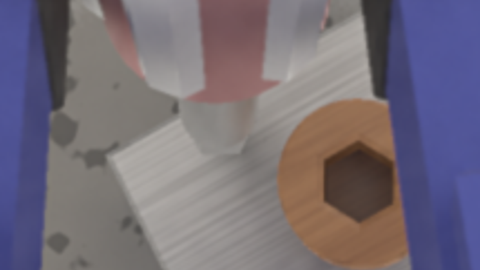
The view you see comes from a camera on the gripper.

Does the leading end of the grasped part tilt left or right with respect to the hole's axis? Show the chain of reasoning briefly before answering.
Leading end at [219, 122]
50 mm back along its center line: [215, 40]
If it were straight, that would be at [174, 61]
The difference has a component of 41.7 px right
At about 9.8 px/mm, that's 41.7 / 9.8 = 4.3 mm
Its upper end leans asin(4.3 / 50) = 5° that way, so its leading end points left
So: Left

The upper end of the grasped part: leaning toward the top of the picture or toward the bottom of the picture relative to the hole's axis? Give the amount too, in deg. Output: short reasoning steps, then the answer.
Leading end at [219, 122]
50 mm back along its center line: [215, 40]
If it were straight, that would be at [174, 61]
The difference has a component of 21.2 px toward the top of the picture
At about 9.9 px/mm, that's 21.2 / 9.9 = 2.1 mm
Its upper end leans asin(2.1 / 50) = 2° that way, so its leading end points toward the bottom of the picture
So: Up, 2°

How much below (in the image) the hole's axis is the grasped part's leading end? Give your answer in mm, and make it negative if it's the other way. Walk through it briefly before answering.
Leading end at [219, 122], hole at [358, 180]
Gap along the axis ≈ 4.4 mm
Pushed straight in, it lands at [222, 126]
Its miss has a component of 56.6 px toward the top of the picture
Scale that way ≈ 7.82 px/mm
Offset = 56.6 / 7.82 = 7.2 mm
So: -7.2

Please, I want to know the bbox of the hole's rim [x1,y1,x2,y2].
[323, 141, 394, 220]

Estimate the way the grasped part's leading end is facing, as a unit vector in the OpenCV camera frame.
[0.04, 0.39, 0.92]

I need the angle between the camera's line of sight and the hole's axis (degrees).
5°

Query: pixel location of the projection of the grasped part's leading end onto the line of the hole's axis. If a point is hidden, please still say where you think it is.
[358, 177]
